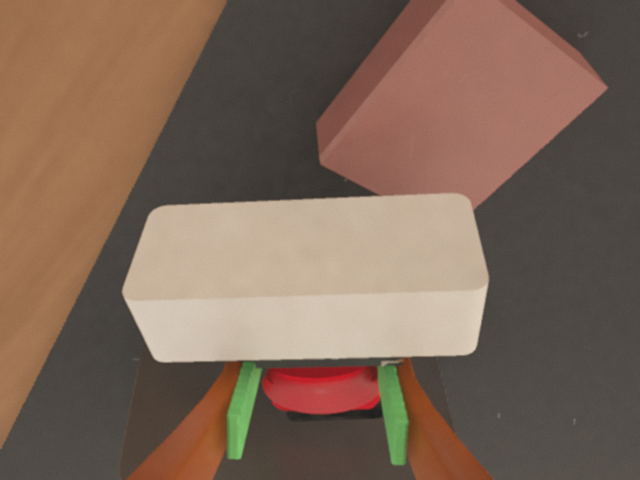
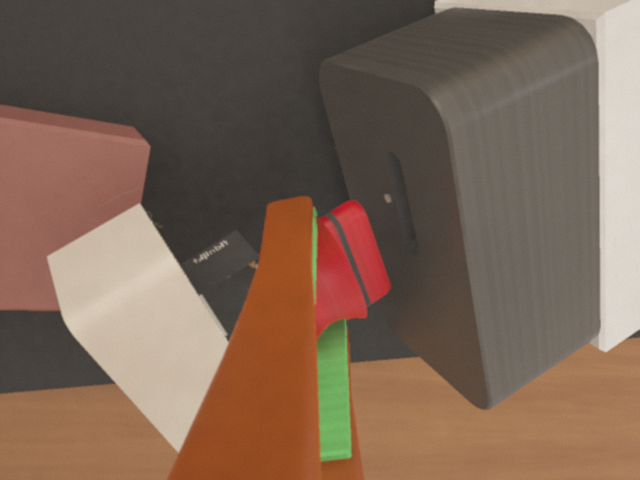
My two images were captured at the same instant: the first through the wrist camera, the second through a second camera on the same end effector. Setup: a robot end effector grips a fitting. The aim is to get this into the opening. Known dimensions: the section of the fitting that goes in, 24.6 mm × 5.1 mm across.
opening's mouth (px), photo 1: x=336, y=410
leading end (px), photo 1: x=325, y=400
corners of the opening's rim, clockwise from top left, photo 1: x=286, y=402, x=383, y=398, x=386, y=418, x=286, y=422
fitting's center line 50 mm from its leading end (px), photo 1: x=304, y=245
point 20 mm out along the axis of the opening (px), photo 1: x=340, y=363
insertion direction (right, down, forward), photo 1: [-0.03, 0.72, 0.70]
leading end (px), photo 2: x=372, y=246
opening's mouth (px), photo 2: x=403, y=206
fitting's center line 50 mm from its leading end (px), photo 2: x=150, y=392
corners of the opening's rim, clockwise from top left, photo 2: x=384, y=149, x=399, y=156, x=420, y=258, x=406, y=248
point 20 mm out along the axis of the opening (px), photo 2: x=320, y=249
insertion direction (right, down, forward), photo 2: [0.85, -0.44, 0.28]
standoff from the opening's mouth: 10.5 mm
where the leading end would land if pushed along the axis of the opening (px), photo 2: x=415, y=223
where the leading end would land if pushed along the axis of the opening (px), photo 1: x=324, y=423
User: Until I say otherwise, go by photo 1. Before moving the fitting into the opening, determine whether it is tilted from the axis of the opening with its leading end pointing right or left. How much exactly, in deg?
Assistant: right, 6°
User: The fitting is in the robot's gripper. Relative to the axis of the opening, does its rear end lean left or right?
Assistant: left
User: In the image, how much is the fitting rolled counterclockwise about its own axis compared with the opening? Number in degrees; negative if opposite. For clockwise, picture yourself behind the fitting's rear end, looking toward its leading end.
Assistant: -5
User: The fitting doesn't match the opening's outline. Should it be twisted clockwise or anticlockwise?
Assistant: anticlockwise
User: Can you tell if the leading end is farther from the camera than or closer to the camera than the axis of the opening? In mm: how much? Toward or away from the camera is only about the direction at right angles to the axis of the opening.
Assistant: closer, 3.7 mm
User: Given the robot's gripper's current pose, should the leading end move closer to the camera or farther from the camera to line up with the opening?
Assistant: farther
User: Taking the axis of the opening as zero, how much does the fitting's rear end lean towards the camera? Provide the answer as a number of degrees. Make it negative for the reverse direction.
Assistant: 1
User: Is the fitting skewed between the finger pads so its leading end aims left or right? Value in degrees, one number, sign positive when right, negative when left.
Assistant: 6
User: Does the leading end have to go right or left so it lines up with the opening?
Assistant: right
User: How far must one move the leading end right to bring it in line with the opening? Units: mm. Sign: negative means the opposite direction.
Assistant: 2.6
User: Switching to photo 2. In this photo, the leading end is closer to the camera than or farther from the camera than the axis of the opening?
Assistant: closer
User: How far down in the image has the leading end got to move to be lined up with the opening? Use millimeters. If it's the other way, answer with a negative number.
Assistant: -4.4
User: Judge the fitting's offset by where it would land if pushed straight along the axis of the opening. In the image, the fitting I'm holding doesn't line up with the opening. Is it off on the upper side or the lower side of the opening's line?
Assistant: lower
